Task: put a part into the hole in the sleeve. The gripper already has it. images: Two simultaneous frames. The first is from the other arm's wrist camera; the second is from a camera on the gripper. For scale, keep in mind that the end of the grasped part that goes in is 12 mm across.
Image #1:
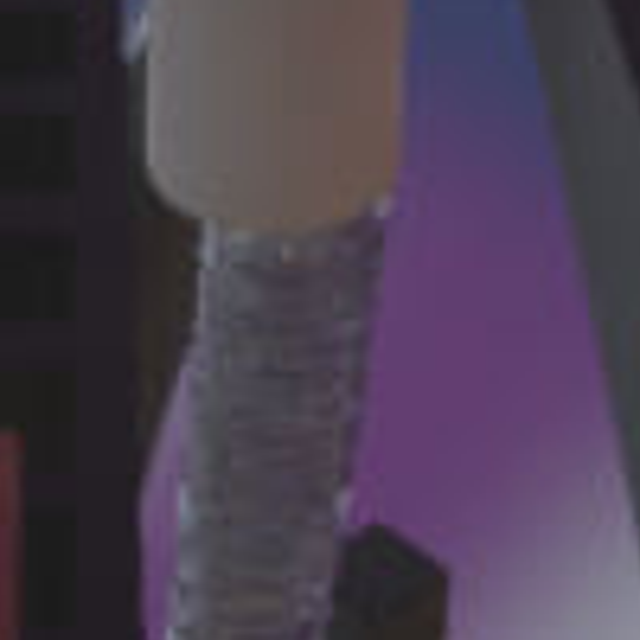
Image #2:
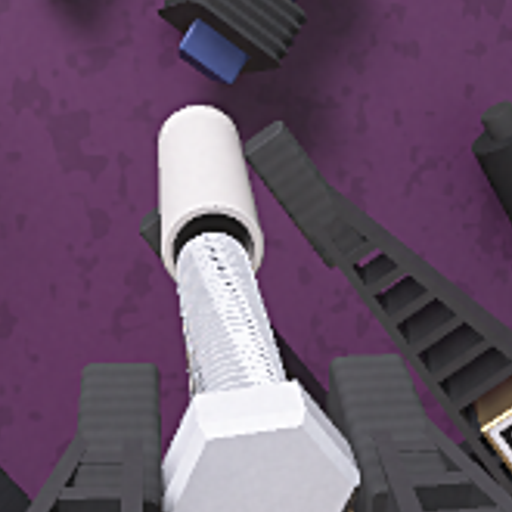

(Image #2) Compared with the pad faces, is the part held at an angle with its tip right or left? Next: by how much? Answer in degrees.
left, 0.9°
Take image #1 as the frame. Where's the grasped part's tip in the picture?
[300, 188]
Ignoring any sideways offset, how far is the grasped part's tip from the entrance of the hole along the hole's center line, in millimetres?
1 mm
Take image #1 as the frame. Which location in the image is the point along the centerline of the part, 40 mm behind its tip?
[253, 580]
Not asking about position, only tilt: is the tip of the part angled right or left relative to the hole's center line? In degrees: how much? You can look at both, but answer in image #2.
left, 1.5°
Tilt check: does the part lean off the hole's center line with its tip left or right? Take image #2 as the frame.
left
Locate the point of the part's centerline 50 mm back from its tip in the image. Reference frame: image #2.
[241, 401]
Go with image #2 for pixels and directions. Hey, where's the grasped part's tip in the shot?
[212, 266]
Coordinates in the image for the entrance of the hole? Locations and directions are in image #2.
[213, 251]
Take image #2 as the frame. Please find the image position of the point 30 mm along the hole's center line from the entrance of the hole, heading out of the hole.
[225, 337]
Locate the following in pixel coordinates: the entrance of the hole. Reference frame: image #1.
[274, 164]
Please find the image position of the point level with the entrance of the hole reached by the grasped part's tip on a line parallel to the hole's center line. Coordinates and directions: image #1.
[300, 180]
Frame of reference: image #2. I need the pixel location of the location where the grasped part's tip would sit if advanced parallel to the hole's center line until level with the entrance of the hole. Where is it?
[212, 265]
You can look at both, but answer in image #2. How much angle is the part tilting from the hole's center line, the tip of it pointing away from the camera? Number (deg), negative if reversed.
+4.9
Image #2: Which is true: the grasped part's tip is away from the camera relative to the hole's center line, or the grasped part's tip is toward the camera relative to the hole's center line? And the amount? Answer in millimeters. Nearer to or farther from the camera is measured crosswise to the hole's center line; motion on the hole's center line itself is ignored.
away, 2 mm
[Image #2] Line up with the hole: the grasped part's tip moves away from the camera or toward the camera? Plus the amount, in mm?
toward, 2 mm
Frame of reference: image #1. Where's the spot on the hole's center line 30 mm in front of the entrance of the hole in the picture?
[269, 487]
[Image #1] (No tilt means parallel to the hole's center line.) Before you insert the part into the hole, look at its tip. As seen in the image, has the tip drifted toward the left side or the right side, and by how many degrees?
The right side, 4.0 degrees
